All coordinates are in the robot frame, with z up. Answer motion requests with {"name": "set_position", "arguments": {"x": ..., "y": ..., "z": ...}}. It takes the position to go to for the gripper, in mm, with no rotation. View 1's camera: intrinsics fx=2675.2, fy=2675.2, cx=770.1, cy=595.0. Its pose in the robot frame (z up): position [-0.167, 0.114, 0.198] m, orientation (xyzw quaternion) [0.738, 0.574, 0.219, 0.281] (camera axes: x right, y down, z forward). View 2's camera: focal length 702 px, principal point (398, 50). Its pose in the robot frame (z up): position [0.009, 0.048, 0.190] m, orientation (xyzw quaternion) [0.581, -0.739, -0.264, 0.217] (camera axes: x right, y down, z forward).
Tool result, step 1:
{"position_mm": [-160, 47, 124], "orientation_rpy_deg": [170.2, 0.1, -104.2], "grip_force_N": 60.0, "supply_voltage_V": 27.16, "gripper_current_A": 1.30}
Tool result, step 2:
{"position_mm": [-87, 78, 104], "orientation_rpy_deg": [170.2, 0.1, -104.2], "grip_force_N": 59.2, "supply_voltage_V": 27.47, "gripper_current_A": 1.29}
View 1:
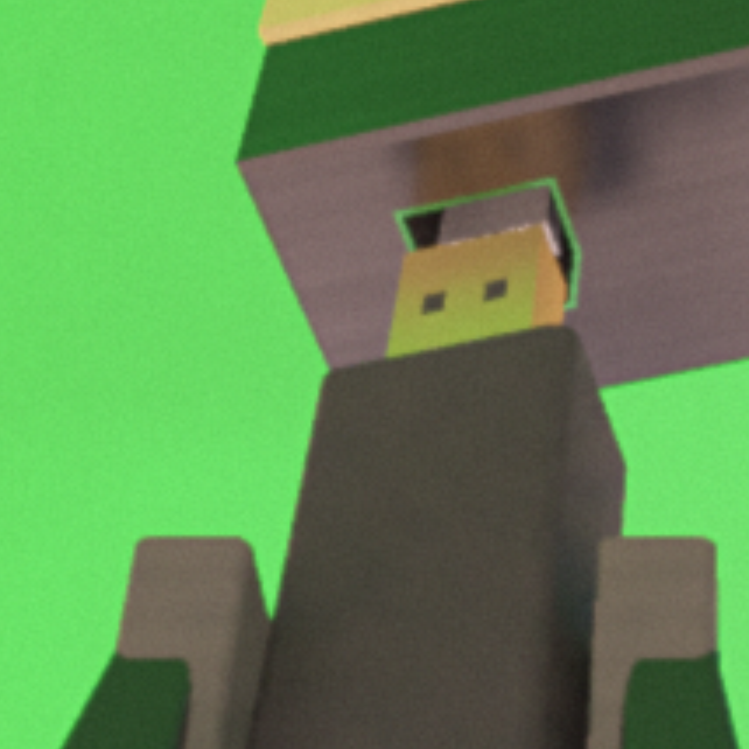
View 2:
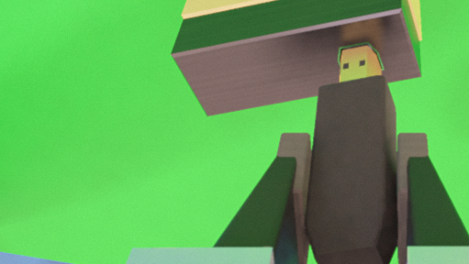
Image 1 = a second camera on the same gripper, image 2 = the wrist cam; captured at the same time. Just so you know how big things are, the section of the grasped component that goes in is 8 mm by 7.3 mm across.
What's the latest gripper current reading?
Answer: 1.29 A
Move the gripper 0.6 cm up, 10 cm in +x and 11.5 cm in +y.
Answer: {"name": "set_position", "arguments": {"x": 13, "y": 193, "z": 110}}
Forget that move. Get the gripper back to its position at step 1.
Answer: {"name": "set_position", "arguments": {"x": -160, "y": 47, "z": 124}}
